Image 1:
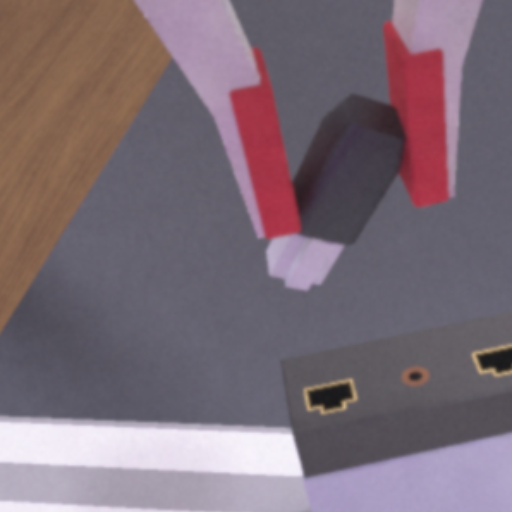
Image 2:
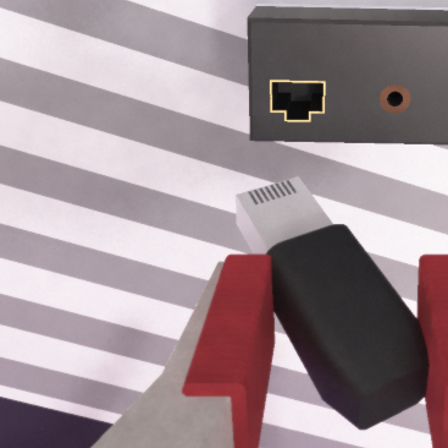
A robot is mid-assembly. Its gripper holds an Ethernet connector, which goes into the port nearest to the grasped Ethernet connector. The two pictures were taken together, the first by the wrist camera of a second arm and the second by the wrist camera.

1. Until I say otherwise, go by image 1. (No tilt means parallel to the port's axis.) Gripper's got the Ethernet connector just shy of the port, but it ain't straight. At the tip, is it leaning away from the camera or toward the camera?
Away

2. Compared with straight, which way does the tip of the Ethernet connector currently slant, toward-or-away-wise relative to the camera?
Away from the camera

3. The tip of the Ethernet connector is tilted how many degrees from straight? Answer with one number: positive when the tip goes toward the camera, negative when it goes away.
-17°

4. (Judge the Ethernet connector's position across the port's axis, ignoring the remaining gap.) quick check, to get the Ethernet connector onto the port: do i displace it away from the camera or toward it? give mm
away from the camera, 5.0 mm

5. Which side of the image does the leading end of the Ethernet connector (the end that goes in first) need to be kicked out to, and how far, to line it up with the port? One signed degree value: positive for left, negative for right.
-29°

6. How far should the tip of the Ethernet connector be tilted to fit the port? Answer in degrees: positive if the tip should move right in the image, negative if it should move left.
+29°

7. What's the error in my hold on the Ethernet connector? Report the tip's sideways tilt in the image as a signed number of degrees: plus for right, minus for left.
-29°

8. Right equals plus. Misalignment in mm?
-2.2 mm

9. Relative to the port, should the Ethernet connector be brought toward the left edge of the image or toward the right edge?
It should be brought toward the right edge.

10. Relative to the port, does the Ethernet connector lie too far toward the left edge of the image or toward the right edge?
It lies too far toward the left edge.
